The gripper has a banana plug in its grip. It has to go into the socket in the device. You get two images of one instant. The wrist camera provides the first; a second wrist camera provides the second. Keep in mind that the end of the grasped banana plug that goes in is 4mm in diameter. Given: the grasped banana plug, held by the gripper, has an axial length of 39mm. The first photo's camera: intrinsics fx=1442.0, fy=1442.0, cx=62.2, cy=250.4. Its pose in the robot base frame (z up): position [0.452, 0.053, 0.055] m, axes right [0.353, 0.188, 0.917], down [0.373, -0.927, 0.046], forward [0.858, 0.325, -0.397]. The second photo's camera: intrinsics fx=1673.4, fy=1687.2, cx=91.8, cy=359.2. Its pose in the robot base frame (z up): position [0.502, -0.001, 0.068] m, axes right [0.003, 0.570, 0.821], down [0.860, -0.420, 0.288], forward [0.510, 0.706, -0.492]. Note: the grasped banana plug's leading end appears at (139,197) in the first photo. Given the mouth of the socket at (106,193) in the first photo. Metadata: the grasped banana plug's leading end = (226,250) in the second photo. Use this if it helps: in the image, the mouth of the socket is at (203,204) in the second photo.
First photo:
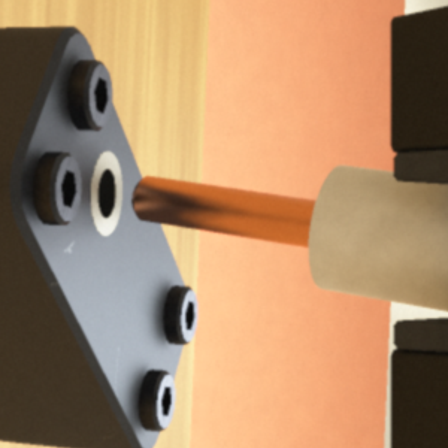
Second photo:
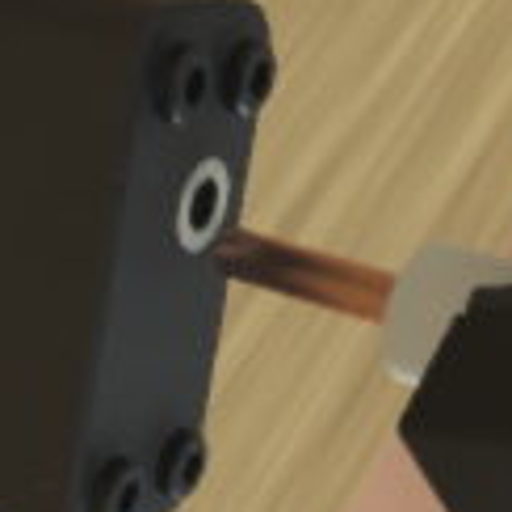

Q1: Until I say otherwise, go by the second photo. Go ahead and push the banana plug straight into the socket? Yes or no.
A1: No. Tilt the banana plug's back end 9.7 degrees away from the camera, pivoting on its leading end. Move the banana plug 2.8 mm up in the image and 3.3 mm towards the camera. Then guide it straight in.
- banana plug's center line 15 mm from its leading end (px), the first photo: (298,222)
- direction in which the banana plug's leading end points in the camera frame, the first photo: [-0.85, -0.15, 0.51]
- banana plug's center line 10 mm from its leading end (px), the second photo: (331,282)
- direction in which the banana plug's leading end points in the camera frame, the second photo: [-0.72, -0.28, 0.63]
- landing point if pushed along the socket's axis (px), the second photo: (211,245)
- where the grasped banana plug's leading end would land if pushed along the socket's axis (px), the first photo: (124,196)

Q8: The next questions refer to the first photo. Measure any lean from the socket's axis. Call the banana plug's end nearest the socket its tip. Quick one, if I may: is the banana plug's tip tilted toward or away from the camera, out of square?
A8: Away

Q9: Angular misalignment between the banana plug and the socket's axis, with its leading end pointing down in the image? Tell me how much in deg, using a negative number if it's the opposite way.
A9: -6.1

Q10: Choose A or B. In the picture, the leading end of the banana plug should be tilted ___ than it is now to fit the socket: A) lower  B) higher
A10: A
